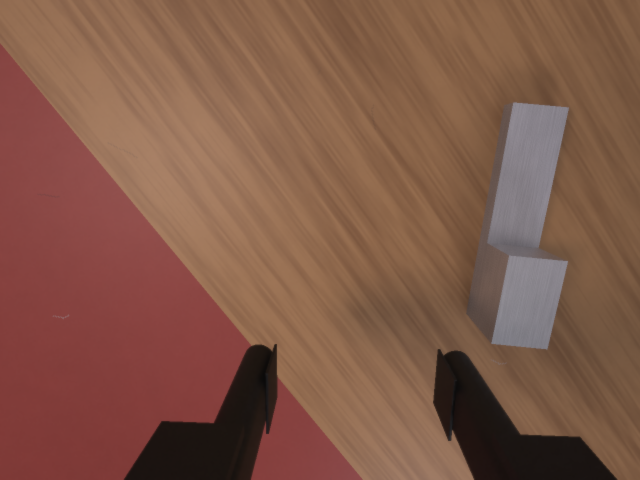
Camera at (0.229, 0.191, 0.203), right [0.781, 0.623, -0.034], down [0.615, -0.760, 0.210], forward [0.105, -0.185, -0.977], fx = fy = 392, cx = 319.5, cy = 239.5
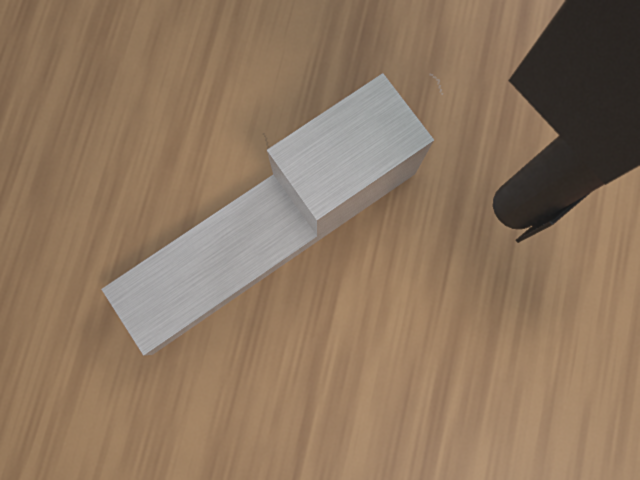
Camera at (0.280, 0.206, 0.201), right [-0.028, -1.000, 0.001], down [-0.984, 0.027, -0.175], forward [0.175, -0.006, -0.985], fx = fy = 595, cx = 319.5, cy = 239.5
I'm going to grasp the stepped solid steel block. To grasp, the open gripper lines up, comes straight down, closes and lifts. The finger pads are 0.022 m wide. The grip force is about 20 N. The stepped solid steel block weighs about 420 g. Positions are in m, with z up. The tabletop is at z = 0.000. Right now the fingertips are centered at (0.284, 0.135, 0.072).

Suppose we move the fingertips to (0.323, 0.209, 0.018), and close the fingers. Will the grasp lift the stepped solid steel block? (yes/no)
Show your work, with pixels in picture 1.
Open fingertips: (450, 250) and (573, 253)
Their height above the table: 0.018 m
Way in: clear.
The fingers overlap it by 0.017 m from their tips.
Width at the pads: 0.026 m
Once gripped, the pads press on it head-on.
Weight: about 420 g
Center of mass: (514, 254), 0.001 m horizontally from the middle of where it's gripped
The pads can hold that.
Answer: yes

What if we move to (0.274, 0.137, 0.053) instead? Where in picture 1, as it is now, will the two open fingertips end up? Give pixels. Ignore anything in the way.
(265, 328) and (407, 332)
